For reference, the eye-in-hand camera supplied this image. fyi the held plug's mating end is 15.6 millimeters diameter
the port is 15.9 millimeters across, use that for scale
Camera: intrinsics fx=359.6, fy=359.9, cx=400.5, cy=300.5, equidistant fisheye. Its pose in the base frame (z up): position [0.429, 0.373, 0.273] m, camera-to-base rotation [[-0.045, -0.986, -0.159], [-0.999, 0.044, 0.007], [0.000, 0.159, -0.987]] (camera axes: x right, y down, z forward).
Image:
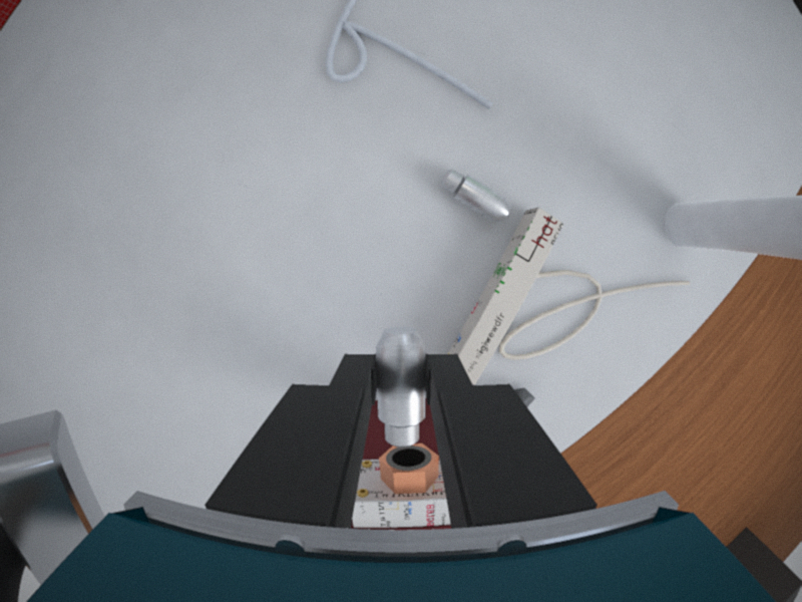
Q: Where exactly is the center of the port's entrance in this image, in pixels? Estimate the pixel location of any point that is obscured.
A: (408, 457)

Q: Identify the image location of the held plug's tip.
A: (402, 441)

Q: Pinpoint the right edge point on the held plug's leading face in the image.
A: (414, 441)

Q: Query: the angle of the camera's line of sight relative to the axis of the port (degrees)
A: 56°

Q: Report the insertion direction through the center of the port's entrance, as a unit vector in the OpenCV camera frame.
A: [0.04, 0.99, 0.16]

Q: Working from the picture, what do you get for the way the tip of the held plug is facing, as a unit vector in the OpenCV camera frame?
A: [0.02, 0.99, 0.16]

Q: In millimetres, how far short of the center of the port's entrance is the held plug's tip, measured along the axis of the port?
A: 7.7 mm

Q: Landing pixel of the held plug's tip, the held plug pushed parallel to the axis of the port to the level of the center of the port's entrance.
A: (403, 455)

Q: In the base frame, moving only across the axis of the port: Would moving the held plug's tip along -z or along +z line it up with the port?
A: +z

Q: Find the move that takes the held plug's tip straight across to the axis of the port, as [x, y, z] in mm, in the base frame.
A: [0.0, -2.6, 2.2]

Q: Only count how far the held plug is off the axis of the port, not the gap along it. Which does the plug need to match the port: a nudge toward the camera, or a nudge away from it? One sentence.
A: It needs a nudge toward the camera.

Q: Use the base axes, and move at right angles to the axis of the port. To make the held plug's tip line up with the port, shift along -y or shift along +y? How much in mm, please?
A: -y, 2.6 mm

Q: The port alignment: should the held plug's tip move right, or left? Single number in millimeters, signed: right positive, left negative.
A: 2.6

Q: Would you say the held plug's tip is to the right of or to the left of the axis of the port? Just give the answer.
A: Left

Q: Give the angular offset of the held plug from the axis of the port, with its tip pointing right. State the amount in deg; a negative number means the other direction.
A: -1

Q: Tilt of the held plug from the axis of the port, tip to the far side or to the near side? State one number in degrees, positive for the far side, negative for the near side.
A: 0
